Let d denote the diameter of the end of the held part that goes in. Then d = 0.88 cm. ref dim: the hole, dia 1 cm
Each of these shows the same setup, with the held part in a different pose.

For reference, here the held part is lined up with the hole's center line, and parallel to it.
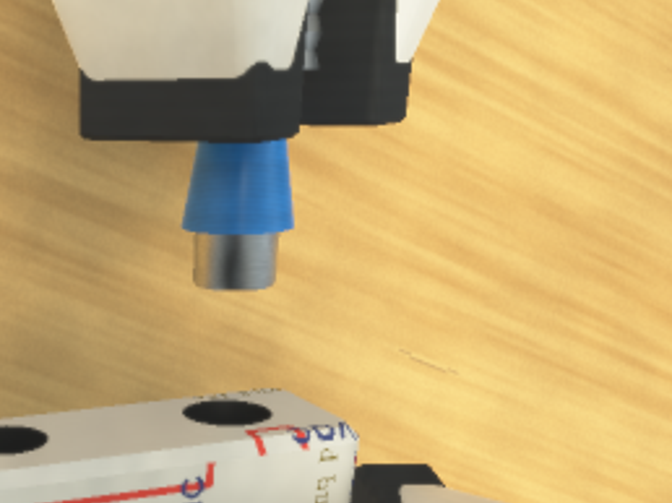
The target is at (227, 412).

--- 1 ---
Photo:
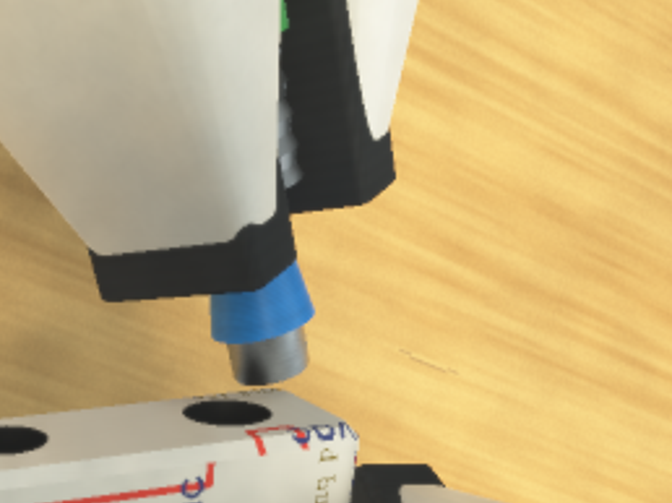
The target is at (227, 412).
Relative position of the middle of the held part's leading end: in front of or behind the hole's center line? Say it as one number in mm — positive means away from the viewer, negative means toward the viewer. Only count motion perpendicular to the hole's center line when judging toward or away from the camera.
6.4

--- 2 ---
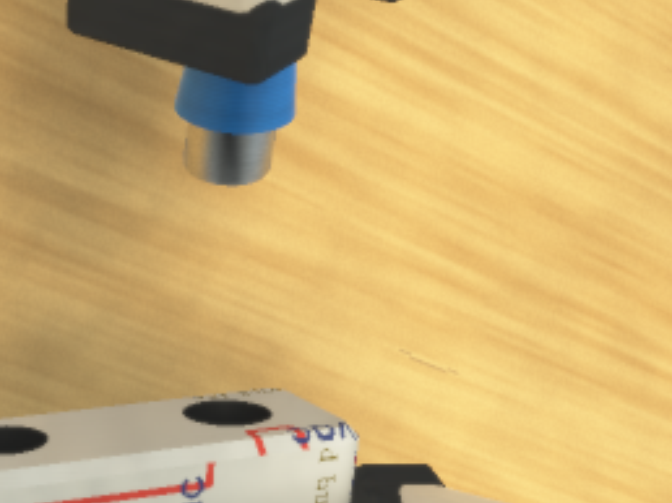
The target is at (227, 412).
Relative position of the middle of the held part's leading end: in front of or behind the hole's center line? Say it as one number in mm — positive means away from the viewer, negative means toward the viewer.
-2.2

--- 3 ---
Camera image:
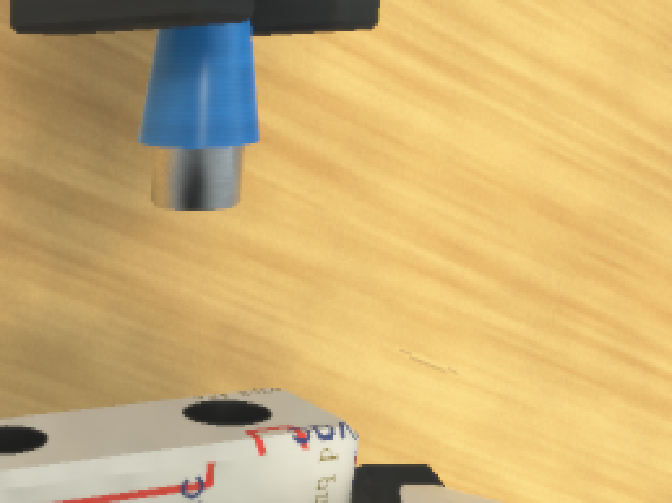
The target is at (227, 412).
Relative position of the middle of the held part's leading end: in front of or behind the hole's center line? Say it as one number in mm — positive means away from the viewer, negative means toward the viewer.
-6.5

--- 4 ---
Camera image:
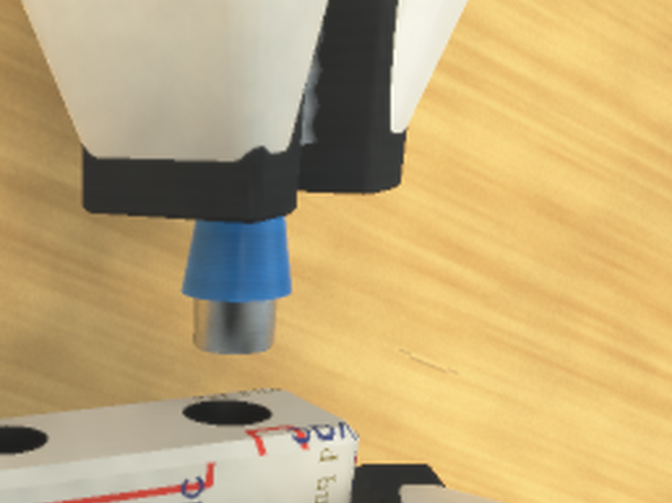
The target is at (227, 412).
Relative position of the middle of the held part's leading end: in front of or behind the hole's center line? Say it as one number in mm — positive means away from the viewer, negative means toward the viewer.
-0.1

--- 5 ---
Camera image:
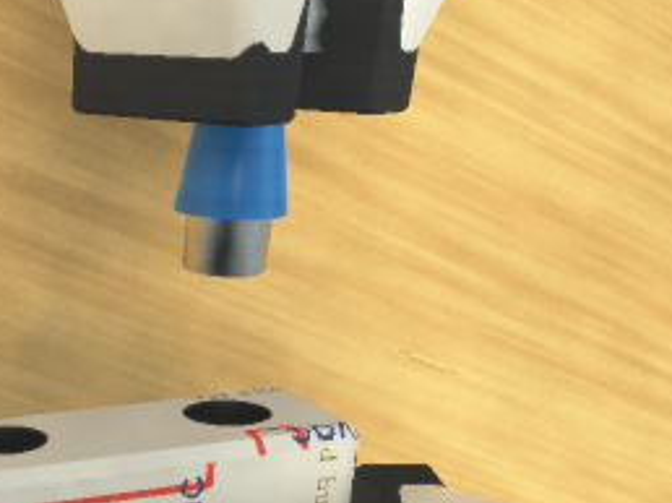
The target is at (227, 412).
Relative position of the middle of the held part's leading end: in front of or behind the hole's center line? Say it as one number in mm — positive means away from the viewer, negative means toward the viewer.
-1.8

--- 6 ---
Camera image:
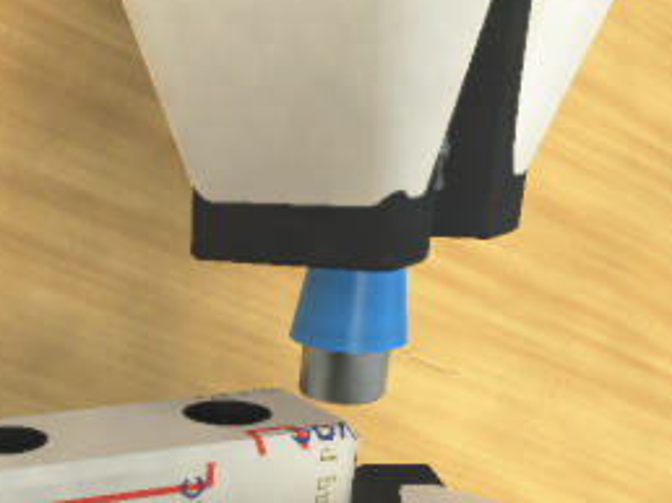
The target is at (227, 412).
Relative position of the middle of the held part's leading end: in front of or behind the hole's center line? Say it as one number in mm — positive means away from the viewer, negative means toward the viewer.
-5.0
